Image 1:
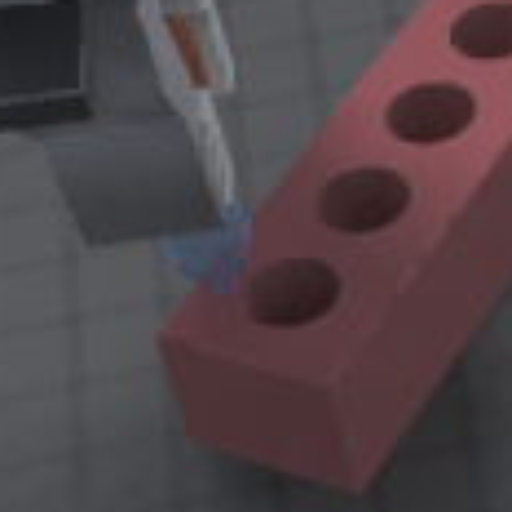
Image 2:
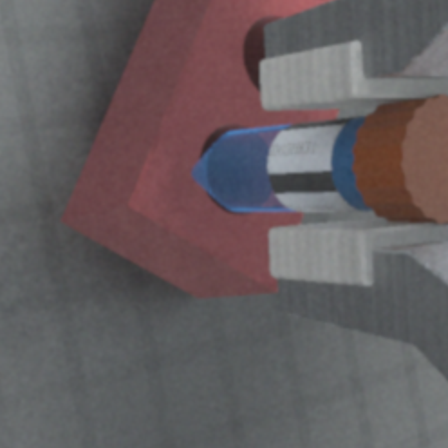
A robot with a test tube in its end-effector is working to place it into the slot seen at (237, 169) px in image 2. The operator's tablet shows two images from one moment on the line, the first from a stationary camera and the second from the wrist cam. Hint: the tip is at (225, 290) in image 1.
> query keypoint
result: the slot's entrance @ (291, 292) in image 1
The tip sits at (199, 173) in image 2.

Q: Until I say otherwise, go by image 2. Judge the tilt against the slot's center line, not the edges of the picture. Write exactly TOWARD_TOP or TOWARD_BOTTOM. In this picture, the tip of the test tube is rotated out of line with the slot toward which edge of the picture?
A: TOWARD_TOP

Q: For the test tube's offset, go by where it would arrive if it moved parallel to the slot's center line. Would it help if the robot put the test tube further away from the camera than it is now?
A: Yes

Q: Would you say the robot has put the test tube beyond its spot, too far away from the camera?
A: No
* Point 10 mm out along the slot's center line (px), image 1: (280, 252)
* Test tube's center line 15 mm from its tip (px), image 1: (206, 236)
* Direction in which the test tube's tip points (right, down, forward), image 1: [0.06, 0.59, 0.80]
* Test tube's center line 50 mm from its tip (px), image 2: (392, 162)
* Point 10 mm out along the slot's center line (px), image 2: (269, 161)
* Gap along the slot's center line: 3.3 mm
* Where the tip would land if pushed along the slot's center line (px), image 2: (189, 175)
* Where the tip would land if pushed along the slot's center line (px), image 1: (229, 303)

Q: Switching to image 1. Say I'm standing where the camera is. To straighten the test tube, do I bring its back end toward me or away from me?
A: Away

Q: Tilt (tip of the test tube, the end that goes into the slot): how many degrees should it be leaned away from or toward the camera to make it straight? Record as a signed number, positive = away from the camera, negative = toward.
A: -6°
